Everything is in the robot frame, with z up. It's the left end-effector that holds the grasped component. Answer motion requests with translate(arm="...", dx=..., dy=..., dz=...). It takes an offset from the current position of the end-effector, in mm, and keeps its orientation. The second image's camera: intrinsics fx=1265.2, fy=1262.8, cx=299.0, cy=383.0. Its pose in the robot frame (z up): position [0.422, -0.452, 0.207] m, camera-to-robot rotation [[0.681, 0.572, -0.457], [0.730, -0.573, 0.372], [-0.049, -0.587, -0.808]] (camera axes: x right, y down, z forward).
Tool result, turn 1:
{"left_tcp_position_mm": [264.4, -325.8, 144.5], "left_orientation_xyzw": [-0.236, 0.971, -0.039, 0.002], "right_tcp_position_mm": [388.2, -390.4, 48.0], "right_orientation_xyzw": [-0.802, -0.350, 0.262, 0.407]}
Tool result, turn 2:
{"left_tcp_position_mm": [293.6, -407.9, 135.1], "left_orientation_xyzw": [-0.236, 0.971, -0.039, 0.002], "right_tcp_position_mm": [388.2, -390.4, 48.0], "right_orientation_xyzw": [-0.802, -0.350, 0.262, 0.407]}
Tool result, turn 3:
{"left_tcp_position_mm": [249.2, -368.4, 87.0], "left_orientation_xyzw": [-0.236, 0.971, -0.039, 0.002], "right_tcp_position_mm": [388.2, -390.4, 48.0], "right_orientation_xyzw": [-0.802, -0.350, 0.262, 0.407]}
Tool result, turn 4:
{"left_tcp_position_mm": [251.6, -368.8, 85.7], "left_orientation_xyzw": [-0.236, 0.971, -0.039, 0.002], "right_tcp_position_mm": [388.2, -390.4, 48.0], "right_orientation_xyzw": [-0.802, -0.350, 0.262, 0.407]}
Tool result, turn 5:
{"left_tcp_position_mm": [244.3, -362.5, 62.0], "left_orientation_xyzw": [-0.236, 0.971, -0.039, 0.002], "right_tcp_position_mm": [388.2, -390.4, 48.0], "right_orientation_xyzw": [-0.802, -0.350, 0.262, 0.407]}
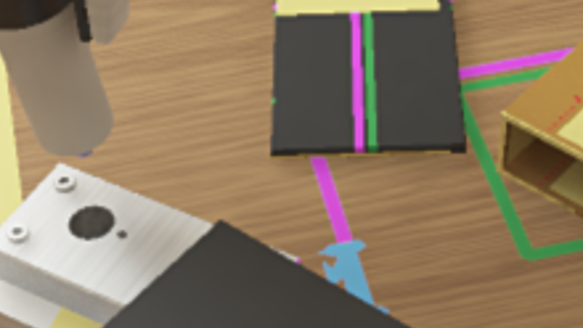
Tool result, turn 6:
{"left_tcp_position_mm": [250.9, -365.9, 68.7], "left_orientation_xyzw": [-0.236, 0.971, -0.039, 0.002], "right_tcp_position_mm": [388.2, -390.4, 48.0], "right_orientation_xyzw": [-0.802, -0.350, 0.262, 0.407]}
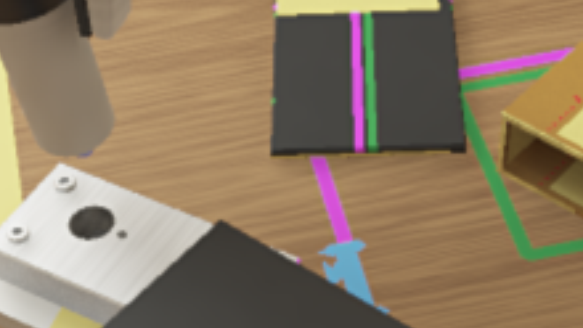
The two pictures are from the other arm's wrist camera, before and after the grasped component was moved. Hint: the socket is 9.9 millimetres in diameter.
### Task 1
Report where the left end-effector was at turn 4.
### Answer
[251.6, -368.8, 85.7]
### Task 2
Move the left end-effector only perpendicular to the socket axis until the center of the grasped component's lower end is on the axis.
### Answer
translate(arm="left", dx=1.9, dy=-3.4, dz=0.0)
